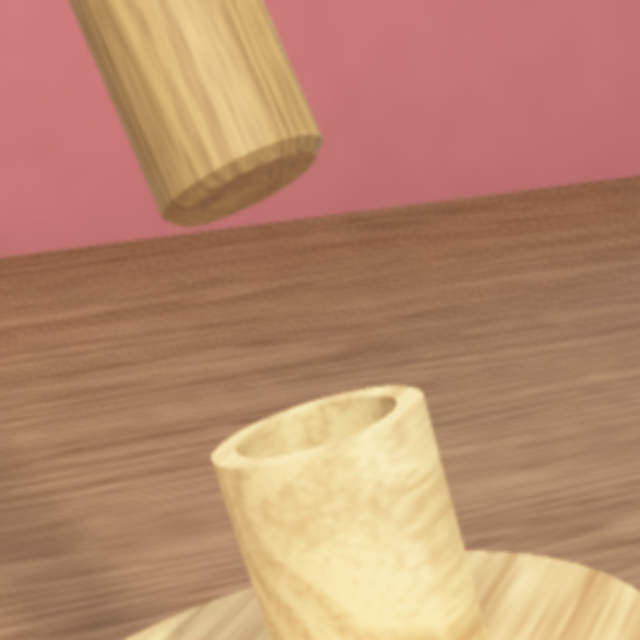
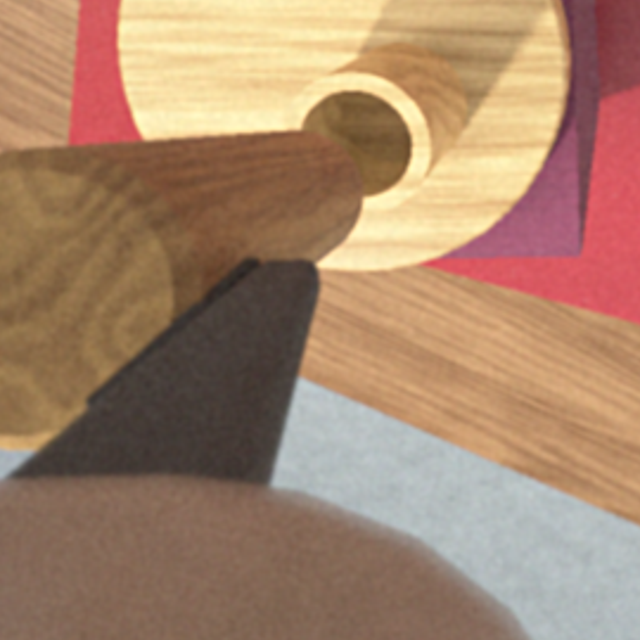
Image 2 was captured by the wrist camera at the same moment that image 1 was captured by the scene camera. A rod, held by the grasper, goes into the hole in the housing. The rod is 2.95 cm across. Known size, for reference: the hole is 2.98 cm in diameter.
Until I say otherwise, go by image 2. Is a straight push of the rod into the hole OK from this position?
No. Swing the rod's rear end 10° left and 13° down in the image, pivoting on its tip. Then slide it straight in.
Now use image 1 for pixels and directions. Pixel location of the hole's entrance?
x=315, y=425
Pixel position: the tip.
x=246, y=191
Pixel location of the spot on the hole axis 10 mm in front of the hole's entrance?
x=299, y=373
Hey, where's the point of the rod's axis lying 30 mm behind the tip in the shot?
x=176, y=29
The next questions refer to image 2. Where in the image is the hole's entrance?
x=356, y=144
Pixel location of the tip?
x=295, y=195
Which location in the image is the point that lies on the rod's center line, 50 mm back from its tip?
x=239, y=217
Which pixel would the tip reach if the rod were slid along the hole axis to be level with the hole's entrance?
x=356, y=144
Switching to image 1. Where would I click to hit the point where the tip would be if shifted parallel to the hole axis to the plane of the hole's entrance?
x=315, y=425
